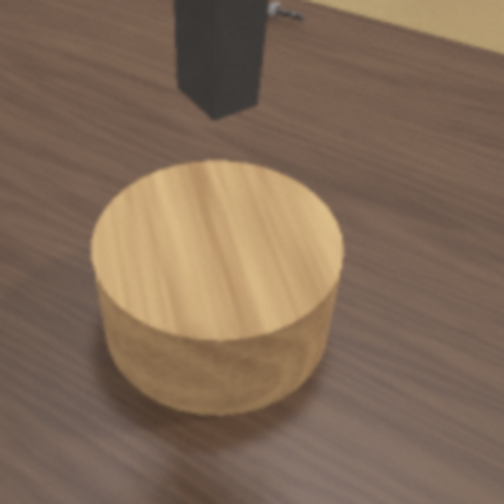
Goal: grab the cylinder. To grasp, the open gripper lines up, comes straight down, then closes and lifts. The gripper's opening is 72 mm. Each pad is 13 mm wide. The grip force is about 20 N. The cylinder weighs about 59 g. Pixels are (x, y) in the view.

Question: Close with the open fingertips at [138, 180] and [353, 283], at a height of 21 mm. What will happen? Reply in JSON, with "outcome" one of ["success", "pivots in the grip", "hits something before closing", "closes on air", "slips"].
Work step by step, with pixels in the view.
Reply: Way in: clear.
The fingers overlap it by 11 mm from their tips.
Width at the pads: 58 mm
Once gripped, the pads press on it about 20° from head-on.
Weight: about 59 g
Center of mass: [216, 280], 16 mm horizontally from the middle of where it's gripped
The pads can hold that.
Answer: {"outcome": "success"}
